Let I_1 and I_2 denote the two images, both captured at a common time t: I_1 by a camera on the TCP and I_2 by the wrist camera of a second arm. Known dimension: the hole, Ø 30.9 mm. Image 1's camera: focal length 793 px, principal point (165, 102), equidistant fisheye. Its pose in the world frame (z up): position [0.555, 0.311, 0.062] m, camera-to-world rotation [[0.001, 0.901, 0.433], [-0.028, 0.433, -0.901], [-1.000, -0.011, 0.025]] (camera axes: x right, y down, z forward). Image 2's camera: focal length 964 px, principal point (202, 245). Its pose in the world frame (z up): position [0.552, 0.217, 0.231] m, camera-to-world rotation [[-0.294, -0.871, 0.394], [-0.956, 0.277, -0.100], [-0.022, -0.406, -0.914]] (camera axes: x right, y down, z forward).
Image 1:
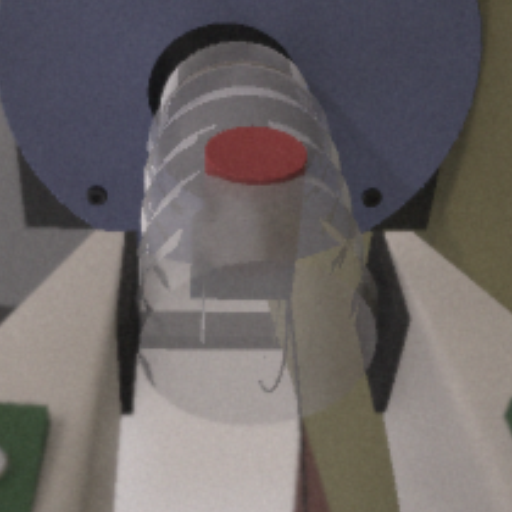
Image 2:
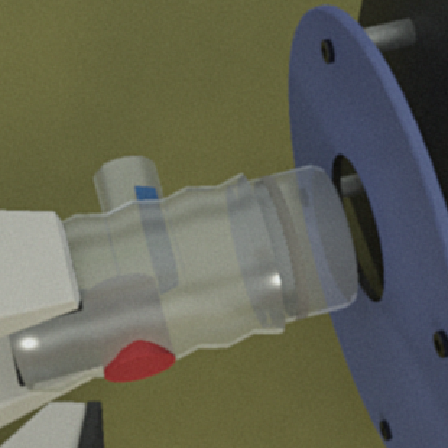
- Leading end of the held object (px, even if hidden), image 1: (235, 107)
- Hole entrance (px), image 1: (224, 93)
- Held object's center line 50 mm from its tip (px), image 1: (251, 271)
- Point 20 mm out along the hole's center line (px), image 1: (228, 144)
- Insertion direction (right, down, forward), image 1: [0.03, -0.46, 0.89]
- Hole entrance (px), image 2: (356, 228)
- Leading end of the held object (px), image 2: (333, 234)
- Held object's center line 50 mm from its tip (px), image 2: (93, 296)
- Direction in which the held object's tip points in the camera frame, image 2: [0.97, -0.25, 0.09]
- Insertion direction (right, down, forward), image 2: [0.97, -0.25, 0.09]
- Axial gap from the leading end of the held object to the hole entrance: 4.3 mm
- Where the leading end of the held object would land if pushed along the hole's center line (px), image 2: (354, 229)
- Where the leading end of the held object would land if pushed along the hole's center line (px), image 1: (234, 97)
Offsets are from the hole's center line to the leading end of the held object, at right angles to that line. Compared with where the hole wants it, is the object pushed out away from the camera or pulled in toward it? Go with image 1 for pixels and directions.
Pushed out
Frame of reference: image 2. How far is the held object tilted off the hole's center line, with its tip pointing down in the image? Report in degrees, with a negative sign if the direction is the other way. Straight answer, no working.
0.0
